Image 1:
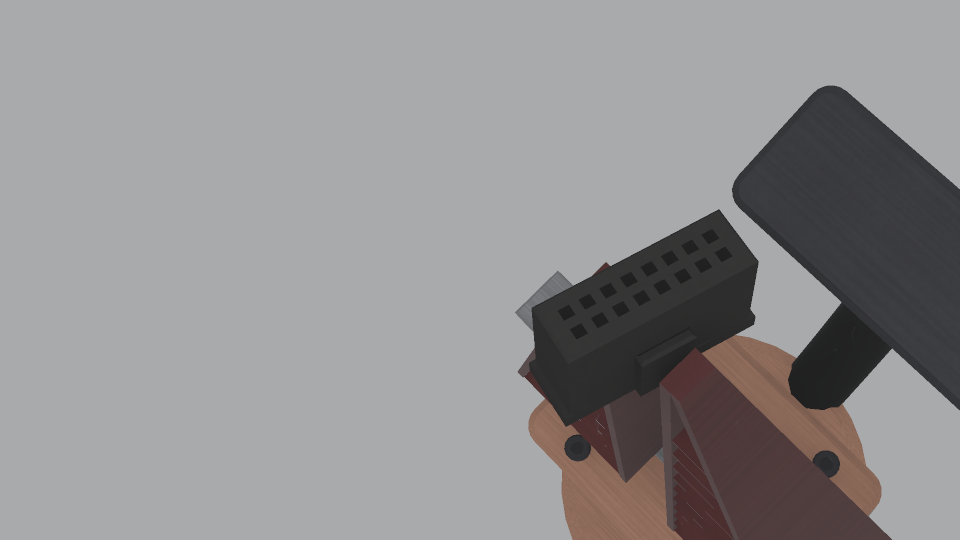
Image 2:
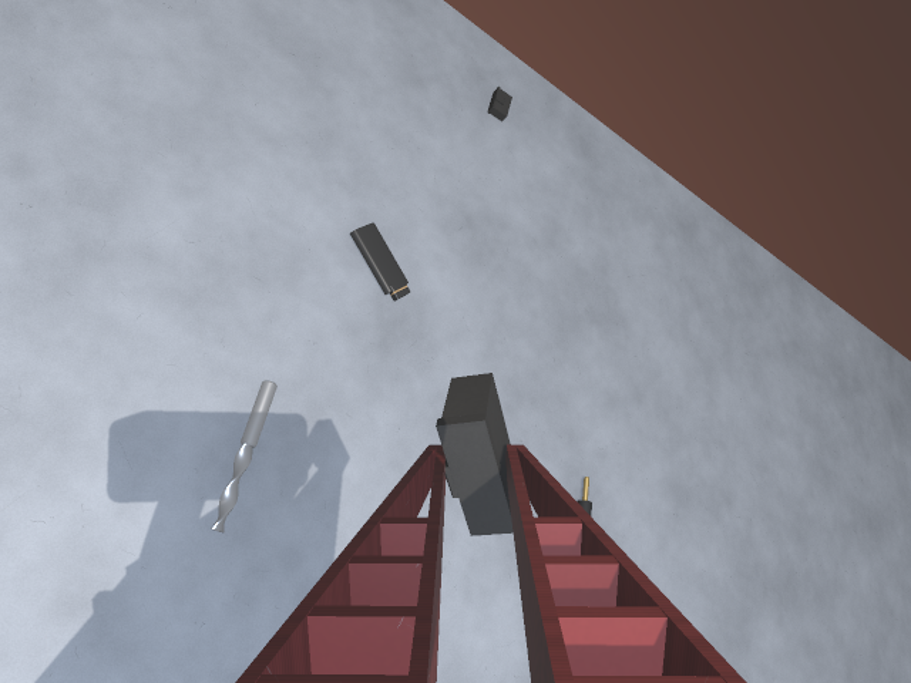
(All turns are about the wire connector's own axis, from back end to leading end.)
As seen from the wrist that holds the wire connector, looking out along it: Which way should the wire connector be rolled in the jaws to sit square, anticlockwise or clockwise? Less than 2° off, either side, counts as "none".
clockwise
